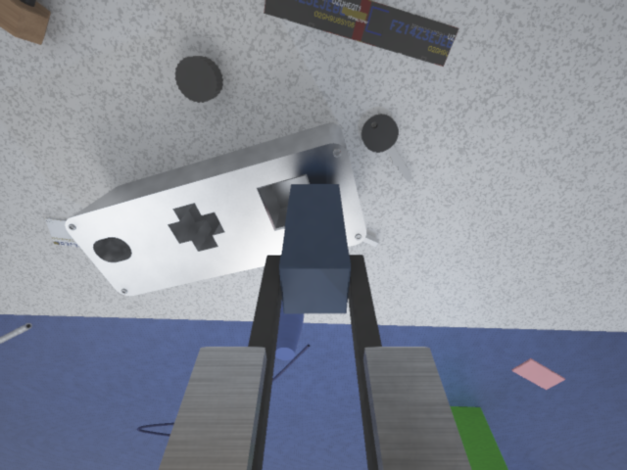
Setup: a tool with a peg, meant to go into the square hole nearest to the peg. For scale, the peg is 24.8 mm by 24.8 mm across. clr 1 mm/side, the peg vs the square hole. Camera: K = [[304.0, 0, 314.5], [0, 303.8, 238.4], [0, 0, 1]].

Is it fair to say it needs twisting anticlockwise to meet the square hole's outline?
Yes

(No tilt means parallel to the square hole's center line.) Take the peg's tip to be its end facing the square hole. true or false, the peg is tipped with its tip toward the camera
true

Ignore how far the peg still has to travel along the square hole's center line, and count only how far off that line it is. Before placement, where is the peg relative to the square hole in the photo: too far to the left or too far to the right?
It's too far to the right.

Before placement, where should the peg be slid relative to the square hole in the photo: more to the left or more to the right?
It should be slid more to the left.

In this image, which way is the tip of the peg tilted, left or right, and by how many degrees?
Left, 2 degrees

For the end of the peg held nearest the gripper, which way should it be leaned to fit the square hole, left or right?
left

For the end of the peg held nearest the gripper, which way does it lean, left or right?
right

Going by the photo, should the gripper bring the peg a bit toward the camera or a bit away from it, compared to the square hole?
A bit away from the camera, 5.4 mm.

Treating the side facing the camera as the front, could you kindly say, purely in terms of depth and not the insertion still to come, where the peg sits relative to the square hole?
In front of it
